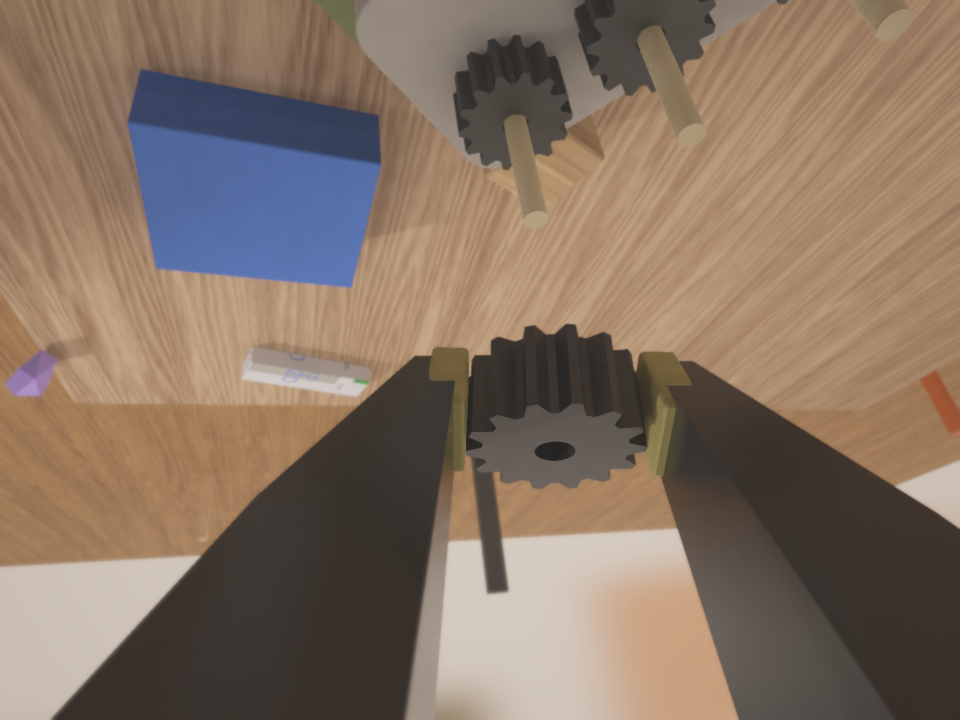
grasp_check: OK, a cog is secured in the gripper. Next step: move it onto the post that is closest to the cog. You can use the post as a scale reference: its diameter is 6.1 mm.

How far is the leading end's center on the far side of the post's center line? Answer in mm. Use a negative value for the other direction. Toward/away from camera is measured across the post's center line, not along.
-10.9
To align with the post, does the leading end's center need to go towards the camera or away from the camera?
Away
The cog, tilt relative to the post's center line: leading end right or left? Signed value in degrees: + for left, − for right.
-6
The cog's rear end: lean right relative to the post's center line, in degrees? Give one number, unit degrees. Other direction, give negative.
-6
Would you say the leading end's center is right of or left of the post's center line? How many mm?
Left, 3.6 mm
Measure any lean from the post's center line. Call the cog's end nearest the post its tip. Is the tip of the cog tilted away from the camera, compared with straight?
Yes
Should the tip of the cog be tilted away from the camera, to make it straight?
No
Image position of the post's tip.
(536, 220)
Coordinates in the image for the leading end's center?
(550, 376)
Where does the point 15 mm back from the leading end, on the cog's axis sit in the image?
(554, 448)
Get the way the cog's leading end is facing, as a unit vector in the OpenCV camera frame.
[0.02, -0.81, 0.59]
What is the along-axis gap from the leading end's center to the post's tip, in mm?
47.1 mm
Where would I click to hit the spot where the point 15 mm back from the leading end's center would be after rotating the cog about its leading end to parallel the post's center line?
(565, 452)
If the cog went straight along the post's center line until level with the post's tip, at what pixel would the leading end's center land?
(513, 191)
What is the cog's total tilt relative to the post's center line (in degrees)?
11°
